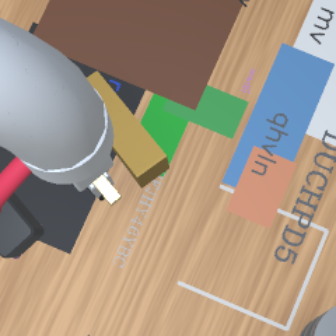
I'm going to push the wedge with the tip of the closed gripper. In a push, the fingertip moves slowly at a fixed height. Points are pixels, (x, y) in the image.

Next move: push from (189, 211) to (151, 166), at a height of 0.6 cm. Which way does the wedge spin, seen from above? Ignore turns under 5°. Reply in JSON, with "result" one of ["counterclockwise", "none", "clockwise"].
{"result": "none"}
